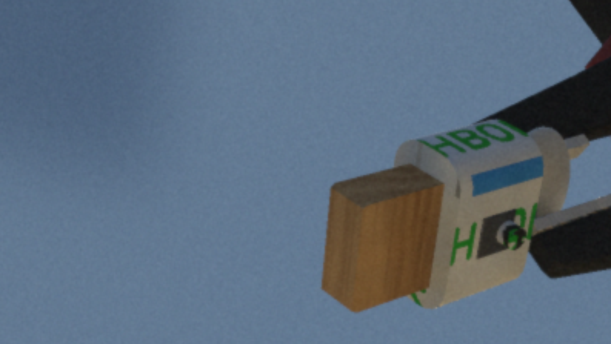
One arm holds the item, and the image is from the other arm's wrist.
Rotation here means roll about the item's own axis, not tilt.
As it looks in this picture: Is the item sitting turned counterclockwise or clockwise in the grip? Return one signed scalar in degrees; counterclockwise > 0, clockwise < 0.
29
